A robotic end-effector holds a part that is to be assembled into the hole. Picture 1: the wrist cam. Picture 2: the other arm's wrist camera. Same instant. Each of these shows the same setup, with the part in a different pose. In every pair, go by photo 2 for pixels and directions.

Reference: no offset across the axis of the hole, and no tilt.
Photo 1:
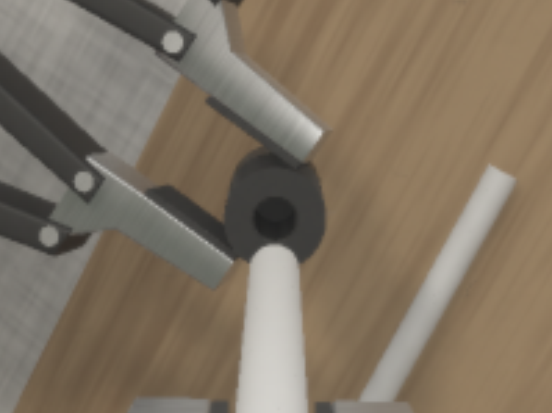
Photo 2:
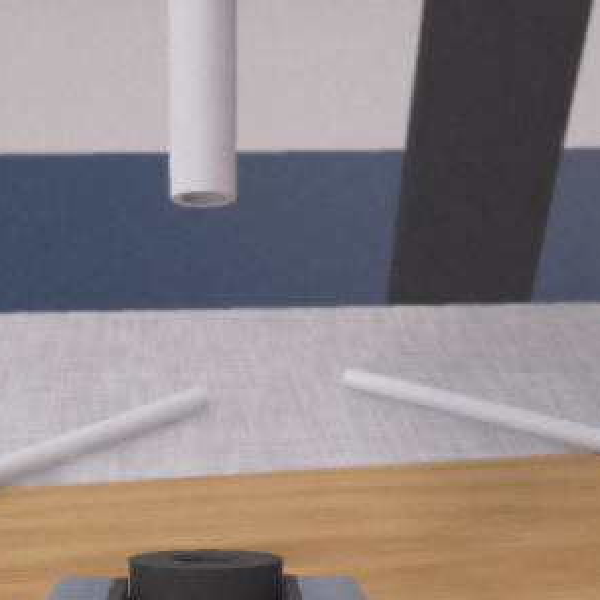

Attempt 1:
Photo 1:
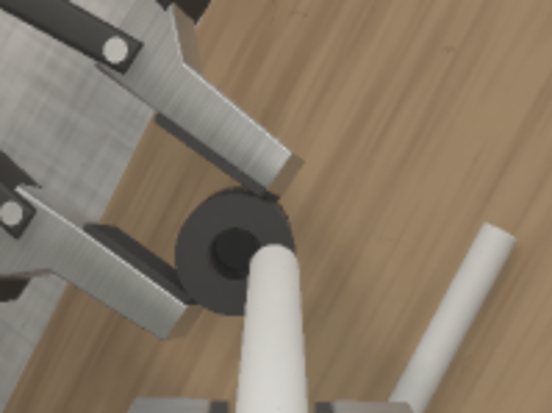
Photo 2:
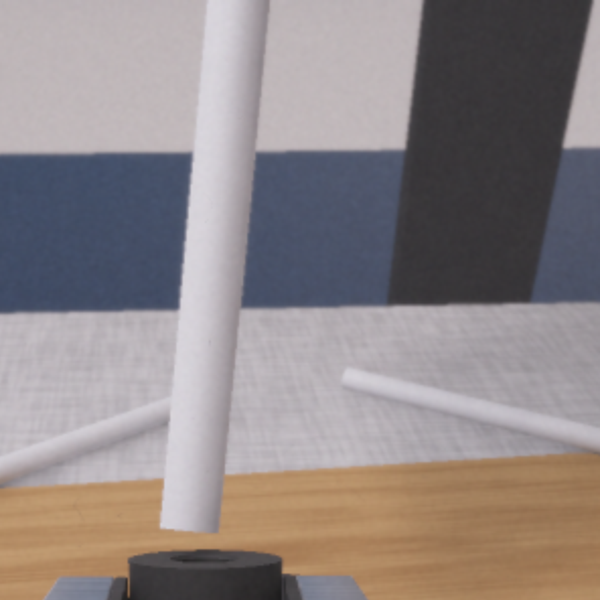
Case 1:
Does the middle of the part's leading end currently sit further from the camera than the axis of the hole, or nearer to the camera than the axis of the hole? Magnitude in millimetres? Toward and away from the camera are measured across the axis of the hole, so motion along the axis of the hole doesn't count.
further, 7.3 mm
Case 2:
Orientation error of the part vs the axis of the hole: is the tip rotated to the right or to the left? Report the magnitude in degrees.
left, 6°
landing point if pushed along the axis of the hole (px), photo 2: (189, 552)

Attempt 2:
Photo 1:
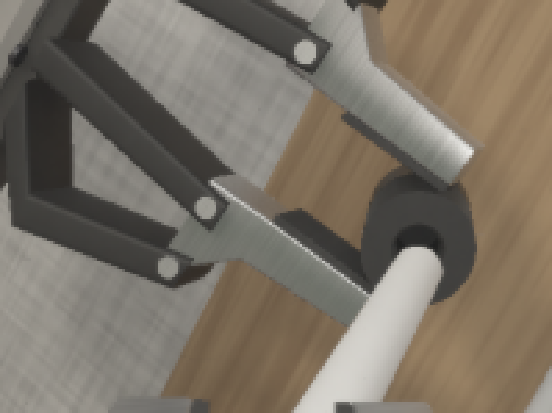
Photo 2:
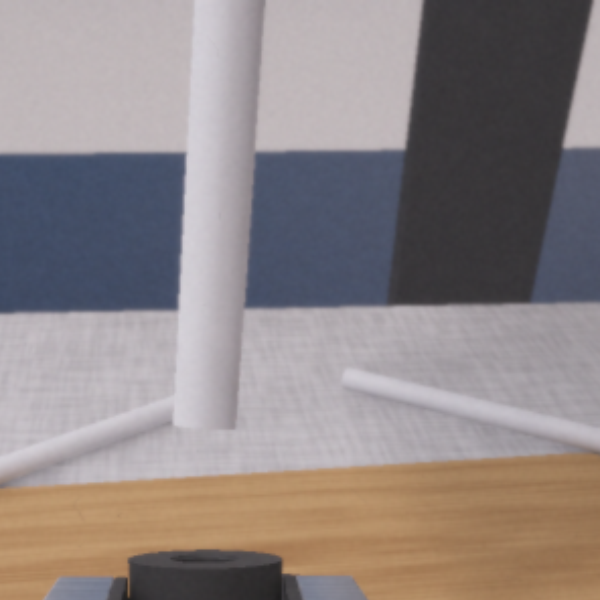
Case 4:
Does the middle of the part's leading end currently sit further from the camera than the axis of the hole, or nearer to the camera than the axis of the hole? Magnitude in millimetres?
0.0 mm
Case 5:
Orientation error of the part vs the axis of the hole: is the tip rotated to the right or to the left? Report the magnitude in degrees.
left, 4°
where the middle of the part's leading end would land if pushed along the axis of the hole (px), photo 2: (205, 558)

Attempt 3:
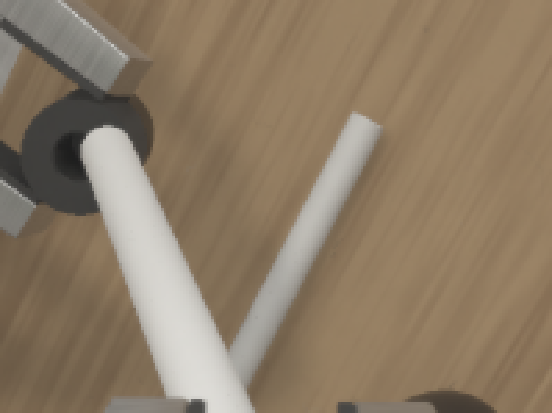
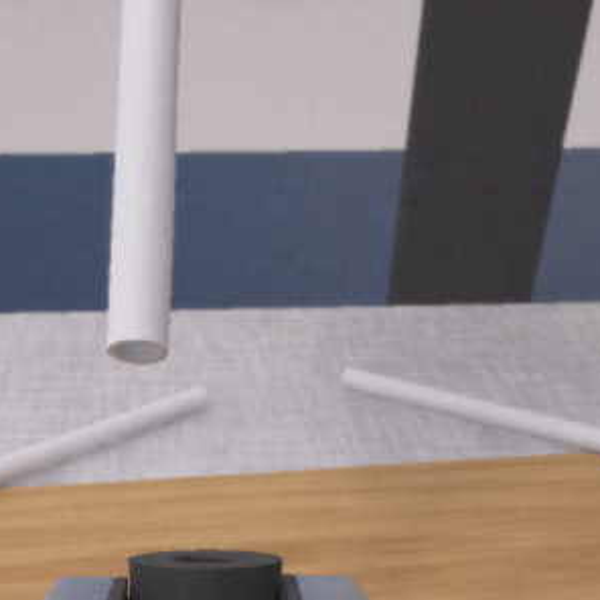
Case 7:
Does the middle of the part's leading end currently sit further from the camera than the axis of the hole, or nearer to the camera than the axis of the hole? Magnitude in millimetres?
further, 5.4 mm
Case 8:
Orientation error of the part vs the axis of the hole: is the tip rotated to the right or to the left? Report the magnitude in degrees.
left, 2°
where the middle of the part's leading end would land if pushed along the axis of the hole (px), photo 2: (141, 554)

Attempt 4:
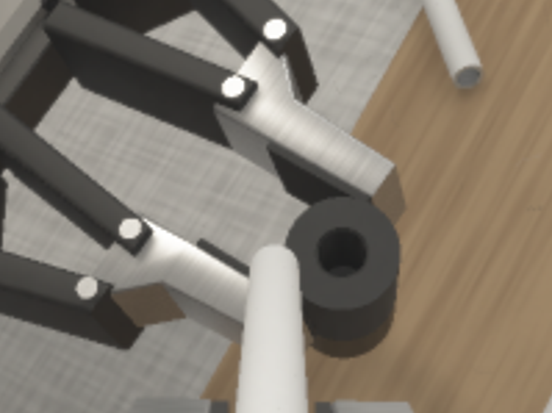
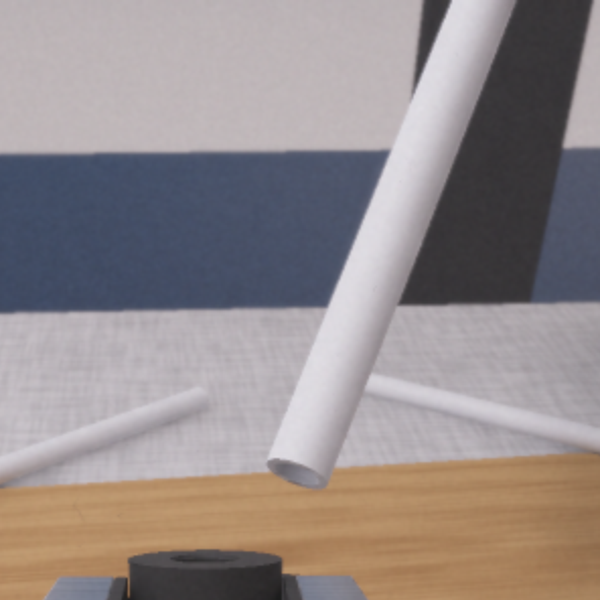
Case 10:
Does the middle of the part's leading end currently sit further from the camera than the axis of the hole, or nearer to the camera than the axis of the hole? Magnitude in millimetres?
nearer, 5.7 mm
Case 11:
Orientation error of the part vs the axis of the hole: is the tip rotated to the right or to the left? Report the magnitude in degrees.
left, 21°
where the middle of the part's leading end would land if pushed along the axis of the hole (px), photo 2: (295, 563)

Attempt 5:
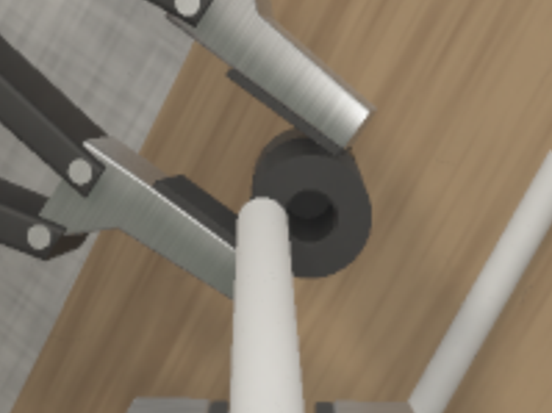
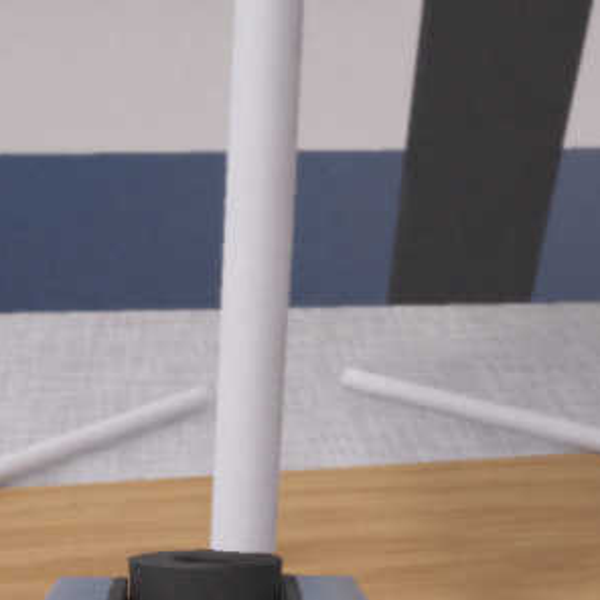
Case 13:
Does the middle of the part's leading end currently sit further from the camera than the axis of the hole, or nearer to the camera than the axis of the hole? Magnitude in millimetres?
nearer, 6.9 mm
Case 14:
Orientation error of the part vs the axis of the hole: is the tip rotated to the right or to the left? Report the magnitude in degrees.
left, 3°
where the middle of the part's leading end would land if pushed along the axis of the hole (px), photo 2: (243, 564)
